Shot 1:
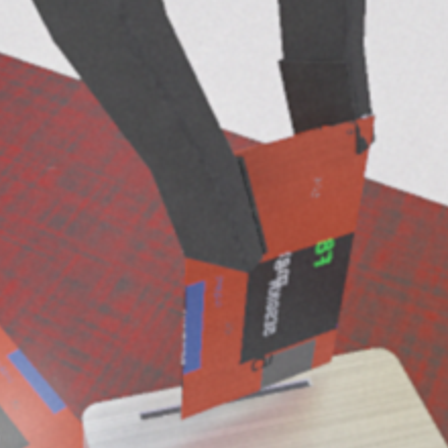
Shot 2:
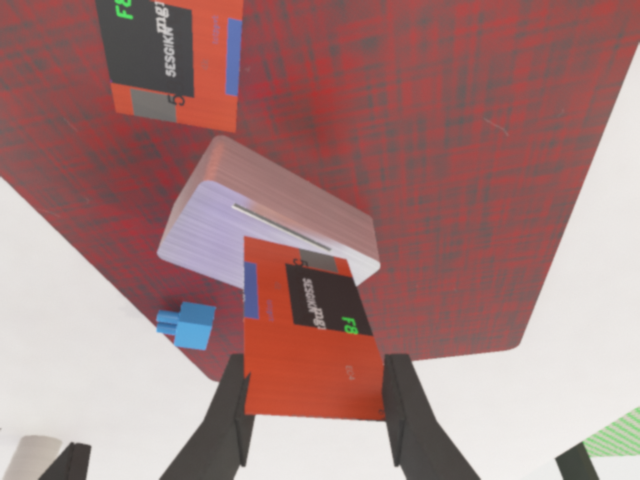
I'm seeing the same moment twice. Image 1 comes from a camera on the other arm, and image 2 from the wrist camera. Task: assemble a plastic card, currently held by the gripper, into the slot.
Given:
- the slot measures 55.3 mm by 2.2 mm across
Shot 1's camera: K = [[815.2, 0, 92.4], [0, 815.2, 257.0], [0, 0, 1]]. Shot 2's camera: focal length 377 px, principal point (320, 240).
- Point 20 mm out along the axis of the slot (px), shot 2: (284, 261)
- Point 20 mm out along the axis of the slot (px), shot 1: (234, 362)
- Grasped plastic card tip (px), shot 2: (297, 248)
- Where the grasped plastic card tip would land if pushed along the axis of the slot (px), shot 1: (255, 400)
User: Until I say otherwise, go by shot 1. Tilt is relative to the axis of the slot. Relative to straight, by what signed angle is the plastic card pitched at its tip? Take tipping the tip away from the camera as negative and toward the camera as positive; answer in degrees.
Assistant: +11°
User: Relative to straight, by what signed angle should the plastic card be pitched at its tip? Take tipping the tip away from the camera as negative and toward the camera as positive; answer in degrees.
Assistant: -11°
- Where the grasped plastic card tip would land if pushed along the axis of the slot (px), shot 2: (297, 239)
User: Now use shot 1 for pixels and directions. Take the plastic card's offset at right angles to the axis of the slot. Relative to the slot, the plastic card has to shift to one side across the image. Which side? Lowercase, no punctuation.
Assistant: left
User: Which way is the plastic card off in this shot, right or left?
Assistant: It's off to the right.
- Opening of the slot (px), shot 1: (226, 399)
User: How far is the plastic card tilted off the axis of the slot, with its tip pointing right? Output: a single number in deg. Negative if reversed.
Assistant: 6
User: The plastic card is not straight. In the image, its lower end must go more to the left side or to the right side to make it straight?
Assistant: left
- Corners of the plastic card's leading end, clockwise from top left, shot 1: (184, 417), (325, 362), (327, 364), (186, 419)
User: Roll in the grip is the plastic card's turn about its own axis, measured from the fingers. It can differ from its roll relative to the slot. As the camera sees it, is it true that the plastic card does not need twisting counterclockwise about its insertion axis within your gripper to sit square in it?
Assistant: No
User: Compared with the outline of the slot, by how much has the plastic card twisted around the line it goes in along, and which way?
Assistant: Anticlockwise, 12°.
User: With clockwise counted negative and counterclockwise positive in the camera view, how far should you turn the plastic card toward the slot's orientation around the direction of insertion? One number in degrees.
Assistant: -12°
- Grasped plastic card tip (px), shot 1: (258, 389)
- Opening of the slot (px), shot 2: (285, 229)
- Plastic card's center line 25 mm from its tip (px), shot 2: (304, 283)
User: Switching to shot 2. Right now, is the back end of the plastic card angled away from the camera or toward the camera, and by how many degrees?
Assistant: Toward the camera, 10 degrees
